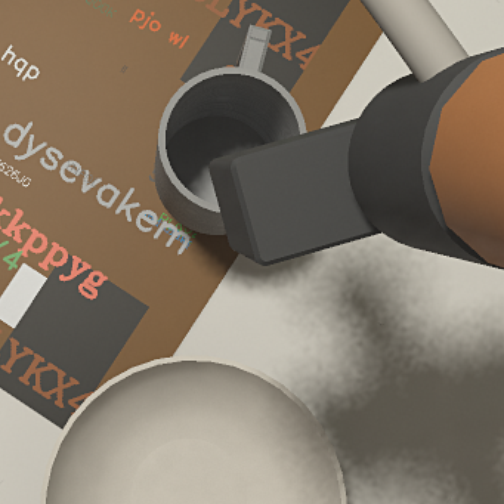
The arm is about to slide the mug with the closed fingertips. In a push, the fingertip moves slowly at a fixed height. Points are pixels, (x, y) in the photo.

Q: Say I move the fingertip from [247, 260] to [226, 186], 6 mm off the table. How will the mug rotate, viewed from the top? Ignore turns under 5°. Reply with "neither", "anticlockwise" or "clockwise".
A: neither
